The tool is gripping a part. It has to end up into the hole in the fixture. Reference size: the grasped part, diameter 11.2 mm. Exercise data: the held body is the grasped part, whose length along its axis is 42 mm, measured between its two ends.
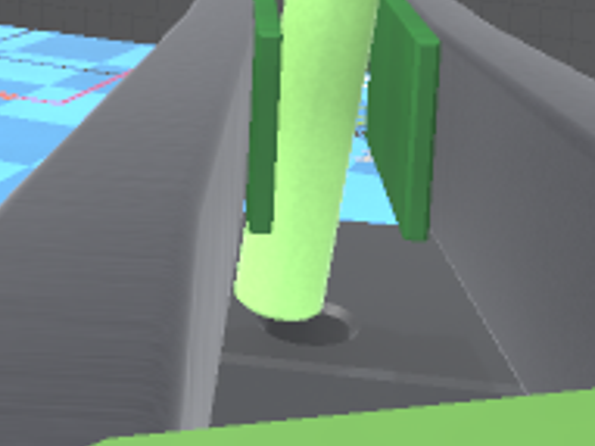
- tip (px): [277, 301]
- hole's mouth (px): [308, 321]
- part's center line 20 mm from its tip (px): [305, 148]
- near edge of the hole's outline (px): [307, 341]
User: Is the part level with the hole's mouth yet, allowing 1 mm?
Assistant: no
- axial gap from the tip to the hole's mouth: 6.1 mm
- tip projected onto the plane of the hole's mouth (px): [275, 348]
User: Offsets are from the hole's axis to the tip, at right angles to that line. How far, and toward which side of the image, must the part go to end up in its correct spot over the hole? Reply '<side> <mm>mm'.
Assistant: right 4.1mm
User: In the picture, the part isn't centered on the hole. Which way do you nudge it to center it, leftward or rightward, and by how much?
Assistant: Rightward, 4.1 mm
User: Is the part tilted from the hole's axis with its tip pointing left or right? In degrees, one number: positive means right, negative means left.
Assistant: -7
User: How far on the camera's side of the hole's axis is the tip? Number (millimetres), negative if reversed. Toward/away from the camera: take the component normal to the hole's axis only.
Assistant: +8.4
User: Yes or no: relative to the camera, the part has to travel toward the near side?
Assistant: No
